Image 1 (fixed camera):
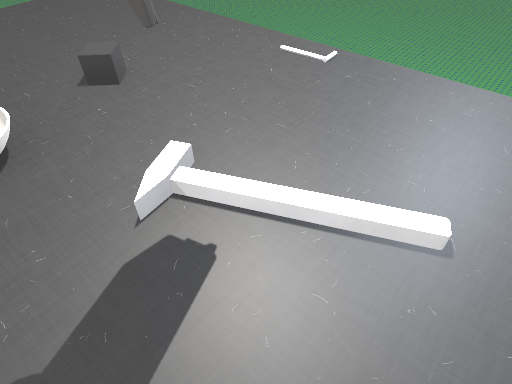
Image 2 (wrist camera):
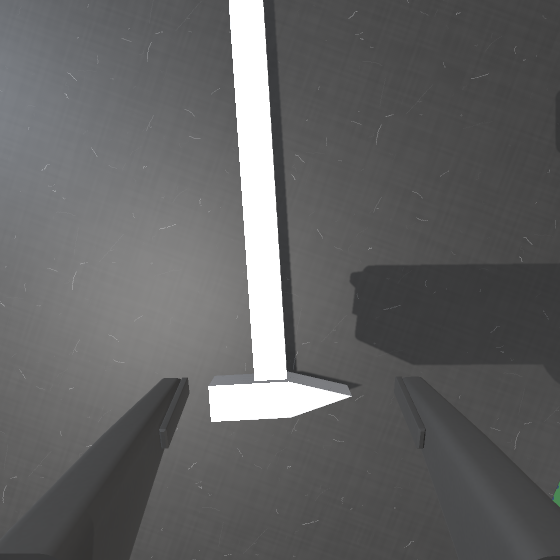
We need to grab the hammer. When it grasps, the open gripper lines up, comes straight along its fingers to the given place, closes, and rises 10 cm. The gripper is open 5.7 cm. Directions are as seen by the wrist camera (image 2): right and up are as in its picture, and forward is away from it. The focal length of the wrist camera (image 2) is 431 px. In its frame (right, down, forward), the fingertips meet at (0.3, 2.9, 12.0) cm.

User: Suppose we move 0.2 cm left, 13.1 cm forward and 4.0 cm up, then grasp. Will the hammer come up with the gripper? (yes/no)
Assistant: no

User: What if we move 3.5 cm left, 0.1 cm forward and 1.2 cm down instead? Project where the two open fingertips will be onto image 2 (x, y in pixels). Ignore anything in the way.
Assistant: (65, 428) and (268, 427)

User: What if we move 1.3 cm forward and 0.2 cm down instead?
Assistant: (197, 381) and (383, 381)
